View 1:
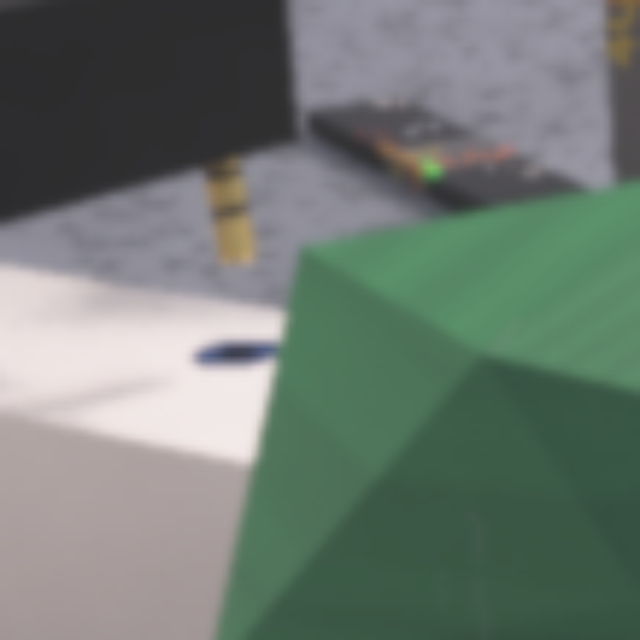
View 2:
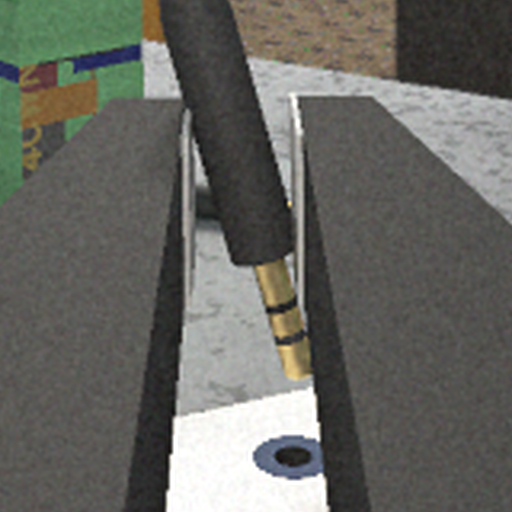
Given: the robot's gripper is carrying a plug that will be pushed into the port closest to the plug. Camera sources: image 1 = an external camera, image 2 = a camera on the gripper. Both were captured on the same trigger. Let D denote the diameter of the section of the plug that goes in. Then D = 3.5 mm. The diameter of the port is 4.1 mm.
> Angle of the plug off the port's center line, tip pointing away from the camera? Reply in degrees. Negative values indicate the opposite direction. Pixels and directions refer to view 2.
-1
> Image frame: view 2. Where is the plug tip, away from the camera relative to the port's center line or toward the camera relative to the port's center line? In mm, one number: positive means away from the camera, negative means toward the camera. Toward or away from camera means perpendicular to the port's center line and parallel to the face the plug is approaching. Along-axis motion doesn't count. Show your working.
View 2: tip at (301, 374), port at (293, 456)
View 1: tip at (239, 262), port at (237, 353)
Let g be the gap along the axis, d the offset away from view 2's camera, and s the offset to the right in view 2
s ≈ 1.0 mm
In view 2 it looks 8.1 mm out along the axis: 0.87 g + 0.5 d = 8.1
In view 1 it looks 0.9 mm across the axis (right is positive): 0.93 d + 0.37 s = 0.9
Solving: g = 9.0 mm, d = 0.6 mm
Answer: 0.6
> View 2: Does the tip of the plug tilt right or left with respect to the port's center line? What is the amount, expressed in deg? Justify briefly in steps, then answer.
Tip at (301, 374)
30 mm back along its center line: (223, 106)
If it were straight, that would be at (299, 97)
The difference has a component of 76.4 px left
At about 9.69 px/mm, that's 76.4 / 9.69 = 7.9 mm
Its tail end leans asin(7.9 / 30) = 15° that way, so its tip points right
Answer: 15° right
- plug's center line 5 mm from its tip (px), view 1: (229, 208)
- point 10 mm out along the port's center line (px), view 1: (227, 250)
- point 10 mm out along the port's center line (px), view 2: (292, 367)
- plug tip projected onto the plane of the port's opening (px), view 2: (302, 453)
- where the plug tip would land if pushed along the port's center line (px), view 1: (247, 354)
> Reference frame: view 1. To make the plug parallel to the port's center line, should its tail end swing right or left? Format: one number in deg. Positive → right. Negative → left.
5
